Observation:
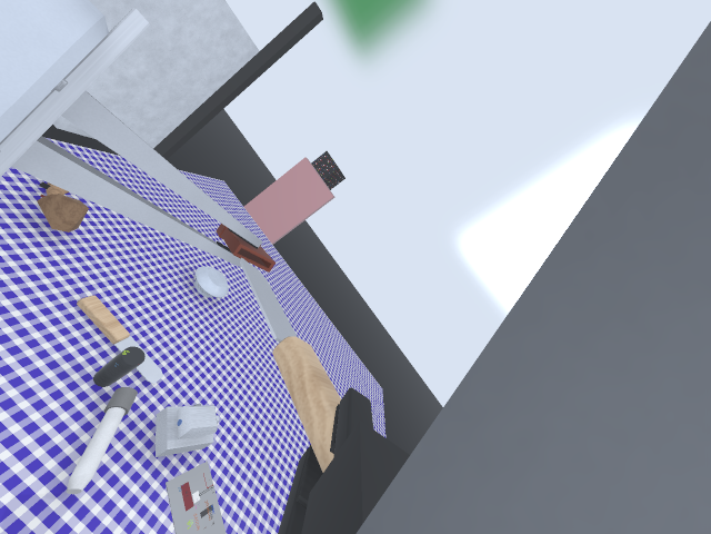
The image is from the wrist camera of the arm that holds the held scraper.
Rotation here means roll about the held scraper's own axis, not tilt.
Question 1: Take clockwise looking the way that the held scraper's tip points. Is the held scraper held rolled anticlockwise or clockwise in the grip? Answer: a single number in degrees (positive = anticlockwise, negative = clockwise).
-11.9

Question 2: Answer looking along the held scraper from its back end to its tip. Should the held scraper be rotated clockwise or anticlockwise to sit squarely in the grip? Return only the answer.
anticlockwise

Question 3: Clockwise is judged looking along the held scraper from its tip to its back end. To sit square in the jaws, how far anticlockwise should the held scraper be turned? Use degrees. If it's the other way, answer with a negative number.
-11.9
